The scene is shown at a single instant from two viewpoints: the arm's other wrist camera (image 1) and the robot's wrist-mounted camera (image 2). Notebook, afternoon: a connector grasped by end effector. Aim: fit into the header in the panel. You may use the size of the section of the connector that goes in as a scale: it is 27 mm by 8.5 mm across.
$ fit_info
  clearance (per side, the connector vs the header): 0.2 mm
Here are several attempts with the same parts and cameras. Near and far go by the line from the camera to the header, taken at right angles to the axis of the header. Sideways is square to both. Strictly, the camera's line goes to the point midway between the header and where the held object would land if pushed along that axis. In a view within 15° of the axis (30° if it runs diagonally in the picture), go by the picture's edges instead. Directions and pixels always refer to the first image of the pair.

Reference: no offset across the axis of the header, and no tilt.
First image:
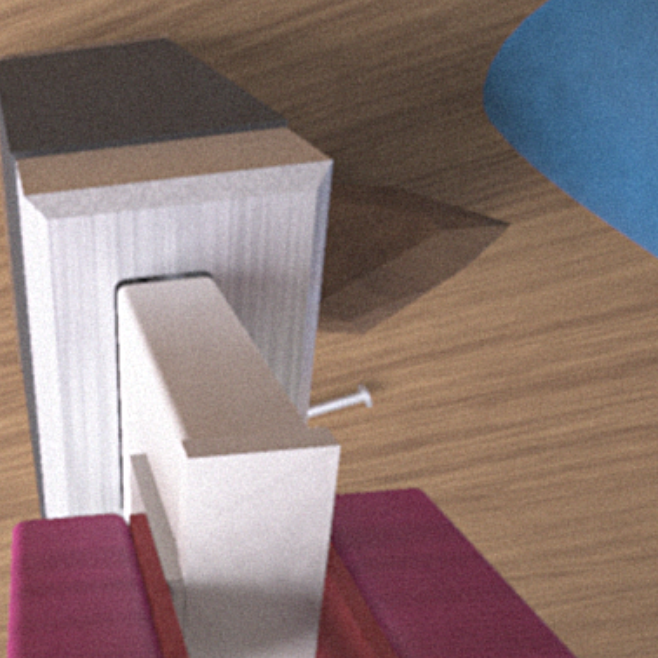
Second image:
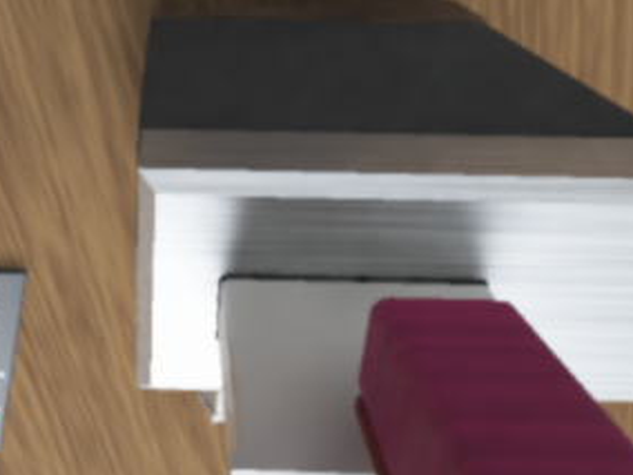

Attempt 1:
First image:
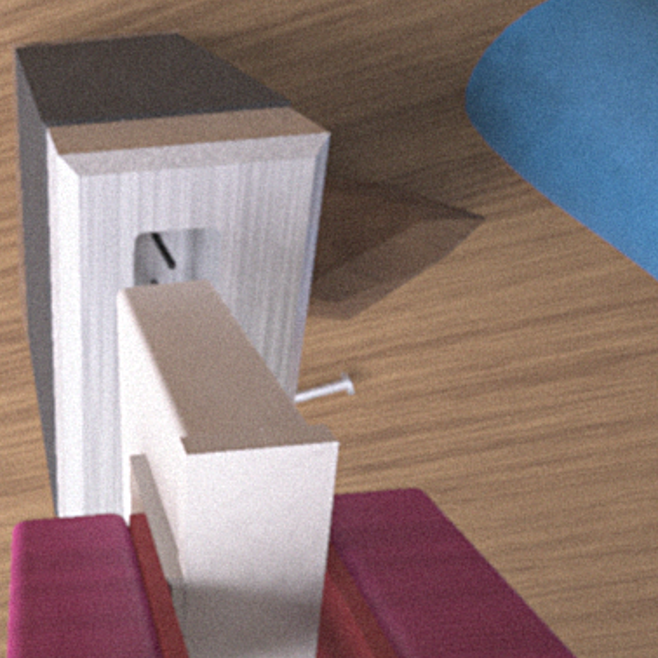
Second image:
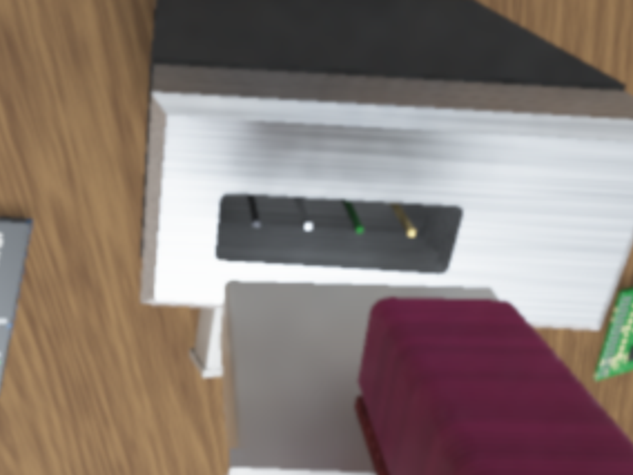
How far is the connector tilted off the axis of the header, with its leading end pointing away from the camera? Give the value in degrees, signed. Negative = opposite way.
1
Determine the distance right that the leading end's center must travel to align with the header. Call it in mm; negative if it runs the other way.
3.2
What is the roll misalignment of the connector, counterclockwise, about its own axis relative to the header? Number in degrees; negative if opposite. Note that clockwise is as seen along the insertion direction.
2
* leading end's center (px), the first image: [165, 408]
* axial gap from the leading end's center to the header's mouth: 11.9 mm

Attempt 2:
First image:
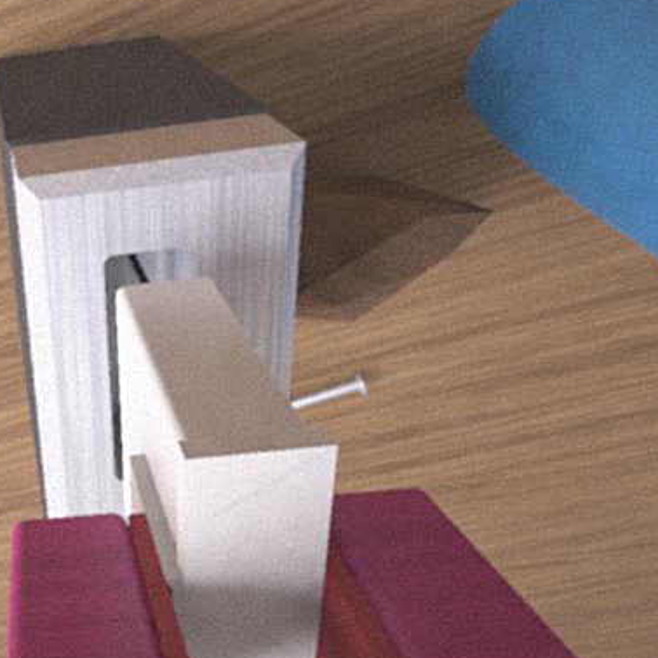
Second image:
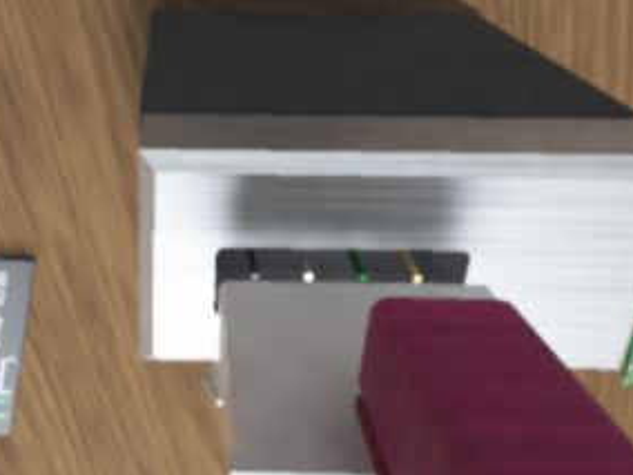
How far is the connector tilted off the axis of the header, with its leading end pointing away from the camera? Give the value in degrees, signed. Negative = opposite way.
0
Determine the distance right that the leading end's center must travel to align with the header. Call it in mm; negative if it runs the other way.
0.1
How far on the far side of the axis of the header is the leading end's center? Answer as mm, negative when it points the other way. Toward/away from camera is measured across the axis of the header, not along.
0.0
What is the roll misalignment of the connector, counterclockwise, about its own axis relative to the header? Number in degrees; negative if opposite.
0
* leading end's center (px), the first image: [165, 405]
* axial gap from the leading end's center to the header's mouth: 6.3 mm
